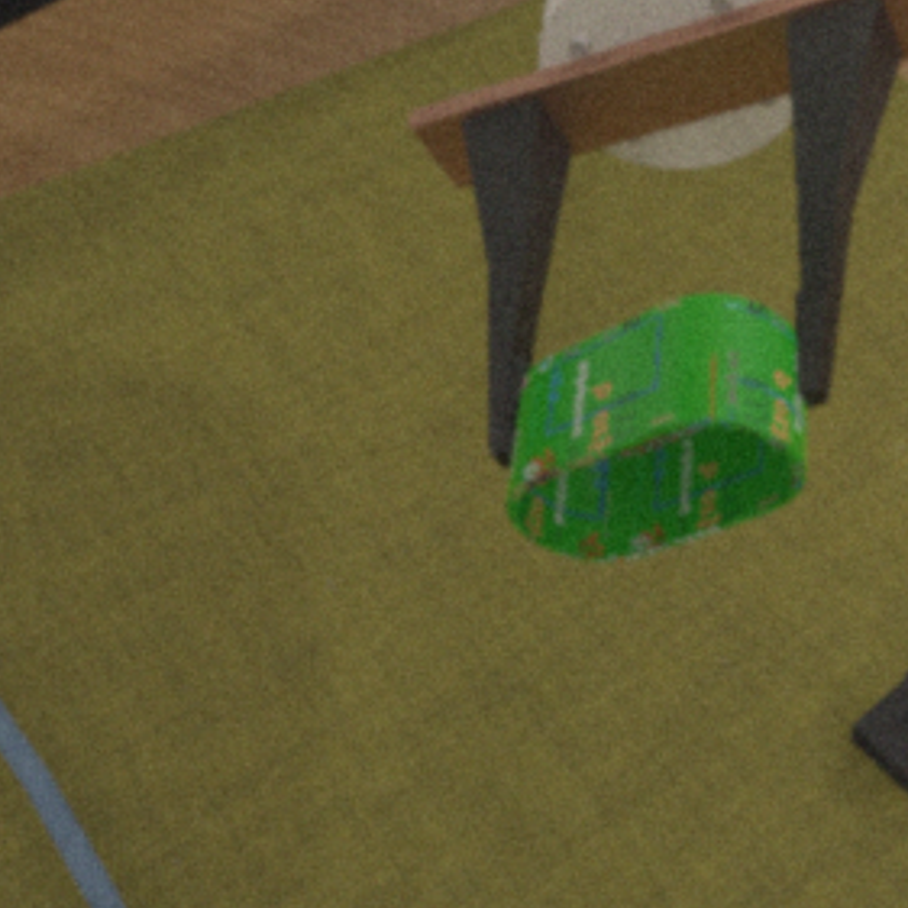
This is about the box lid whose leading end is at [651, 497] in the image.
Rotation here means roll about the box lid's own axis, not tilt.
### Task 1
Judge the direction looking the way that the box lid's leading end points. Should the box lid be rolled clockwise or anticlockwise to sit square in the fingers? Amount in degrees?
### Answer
15.1° anticlockwise
